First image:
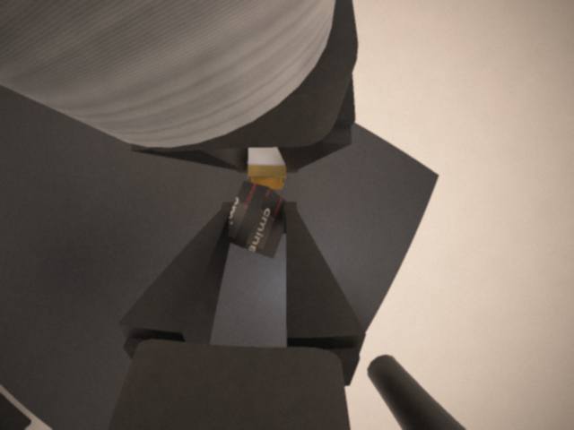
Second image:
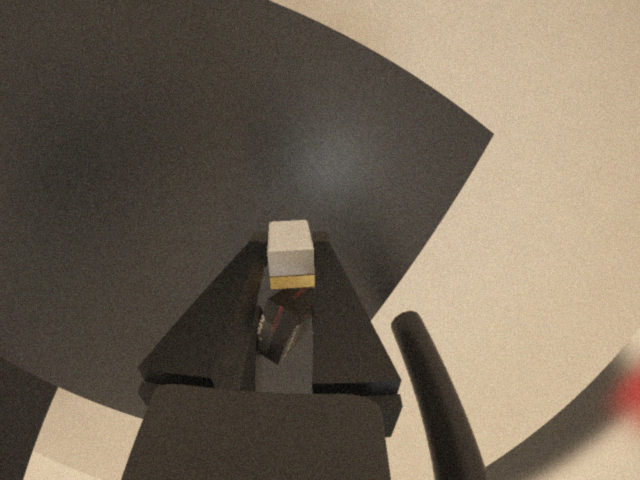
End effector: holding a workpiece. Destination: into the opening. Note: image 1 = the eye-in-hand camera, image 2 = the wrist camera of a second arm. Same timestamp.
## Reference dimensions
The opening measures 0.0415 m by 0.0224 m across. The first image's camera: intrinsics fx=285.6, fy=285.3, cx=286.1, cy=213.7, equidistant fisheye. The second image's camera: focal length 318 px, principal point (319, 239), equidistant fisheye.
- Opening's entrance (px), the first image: (266, 183)
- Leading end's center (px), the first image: (269, 194)
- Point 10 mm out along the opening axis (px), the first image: (266, 196)
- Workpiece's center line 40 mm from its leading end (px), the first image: (249, 246)
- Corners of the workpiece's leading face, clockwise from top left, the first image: (243, 180), (269, 186), (293, 206), (270, 200)
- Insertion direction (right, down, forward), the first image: [0.00, -1.00, 0.10]
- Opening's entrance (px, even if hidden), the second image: (291, 269)
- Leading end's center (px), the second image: (296, 295)
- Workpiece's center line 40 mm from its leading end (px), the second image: (279, 341)
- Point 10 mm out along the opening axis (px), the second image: (292, 282)
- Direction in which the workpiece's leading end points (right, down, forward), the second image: [0.34, -0.88, -0.32]
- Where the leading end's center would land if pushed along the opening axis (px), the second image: (296, 281)
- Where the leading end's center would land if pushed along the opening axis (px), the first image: (270, 179)
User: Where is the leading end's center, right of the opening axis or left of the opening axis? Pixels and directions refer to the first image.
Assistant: Right
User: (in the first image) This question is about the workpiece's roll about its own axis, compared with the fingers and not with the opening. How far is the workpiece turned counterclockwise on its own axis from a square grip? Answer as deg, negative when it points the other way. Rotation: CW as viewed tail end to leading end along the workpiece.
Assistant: 26
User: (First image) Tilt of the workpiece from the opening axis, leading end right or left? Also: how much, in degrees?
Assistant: Right, 21°
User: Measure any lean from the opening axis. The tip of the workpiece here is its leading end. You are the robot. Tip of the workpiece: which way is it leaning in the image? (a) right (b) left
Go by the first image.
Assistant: a
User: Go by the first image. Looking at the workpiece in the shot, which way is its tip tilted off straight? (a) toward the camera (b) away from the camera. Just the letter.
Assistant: b
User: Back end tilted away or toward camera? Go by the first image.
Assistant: toward
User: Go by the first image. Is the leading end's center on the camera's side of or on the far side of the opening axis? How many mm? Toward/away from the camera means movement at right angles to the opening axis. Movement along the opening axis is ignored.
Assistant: Camera's side, 15.1 mm
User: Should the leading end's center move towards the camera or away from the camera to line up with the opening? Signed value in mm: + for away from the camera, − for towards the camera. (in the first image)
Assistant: 15.1
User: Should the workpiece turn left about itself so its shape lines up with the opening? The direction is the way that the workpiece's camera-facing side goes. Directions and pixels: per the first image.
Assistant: No
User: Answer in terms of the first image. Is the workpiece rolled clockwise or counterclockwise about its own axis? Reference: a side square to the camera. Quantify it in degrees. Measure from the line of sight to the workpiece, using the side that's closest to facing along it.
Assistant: Counterclockwise, 33°
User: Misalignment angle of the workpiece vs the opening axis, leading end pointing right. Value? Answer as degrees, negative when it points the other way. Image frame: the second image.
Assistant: 21
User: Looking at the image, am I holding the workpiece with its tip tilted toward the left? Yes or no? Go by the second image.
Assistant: No
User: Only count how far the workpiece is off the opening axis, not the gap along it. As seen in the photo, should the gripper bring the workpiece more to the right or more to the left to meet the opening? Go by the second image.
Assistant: It should bring it more to the left.
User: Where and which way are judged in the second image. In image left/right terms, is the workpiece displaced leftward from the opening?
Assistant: No
